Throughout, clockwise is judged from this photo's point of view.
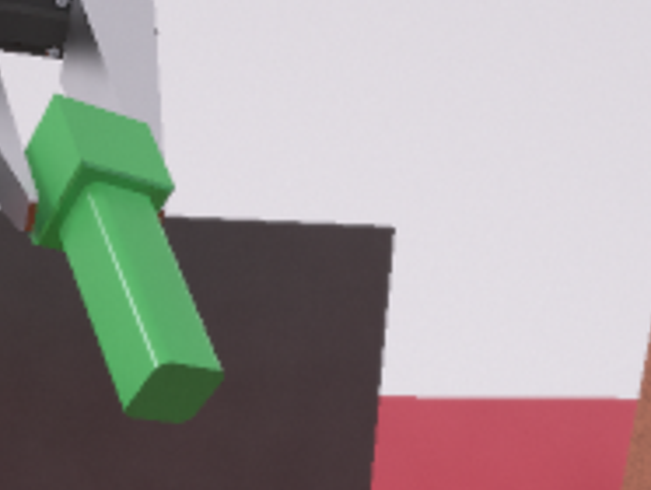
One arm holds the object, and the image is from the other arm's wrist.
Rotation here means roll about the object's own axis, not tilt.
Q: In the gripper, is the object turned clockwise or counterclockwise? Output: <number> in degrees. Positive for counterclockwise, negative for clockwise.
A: -14.6
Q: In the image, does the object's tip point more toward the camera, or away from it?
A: Toward
